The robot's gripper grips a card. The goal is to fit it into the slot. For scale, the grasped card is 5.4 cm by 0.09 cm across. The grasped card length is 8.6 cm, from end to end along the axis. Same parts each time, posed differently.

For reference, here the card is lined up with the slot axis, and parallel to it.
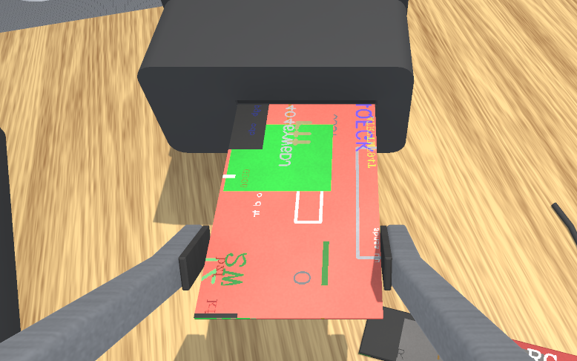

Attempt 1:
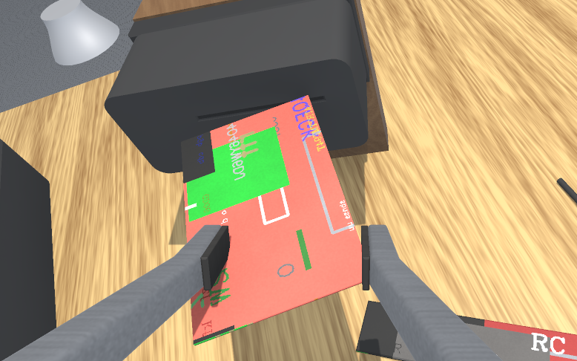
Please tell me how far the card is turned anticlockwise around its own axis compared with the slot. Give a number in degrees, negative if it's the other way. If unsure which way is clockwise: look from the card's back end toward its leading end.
1

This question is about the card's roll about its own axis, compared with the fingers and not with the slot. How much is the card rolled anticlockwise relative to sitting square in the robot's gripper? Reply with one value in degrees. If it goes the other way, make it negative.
13

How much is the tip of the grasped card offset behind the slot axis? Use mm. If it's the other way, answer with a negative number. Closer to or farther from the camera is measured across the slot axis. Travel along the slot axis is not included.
-0.3

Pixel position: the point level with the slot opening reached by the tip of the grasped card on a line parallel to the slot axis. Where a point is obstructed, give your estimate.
(247, 105)

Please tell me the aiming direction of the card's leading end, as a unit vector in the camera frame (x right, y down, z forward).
[-0.28, -0.72, 0.64]
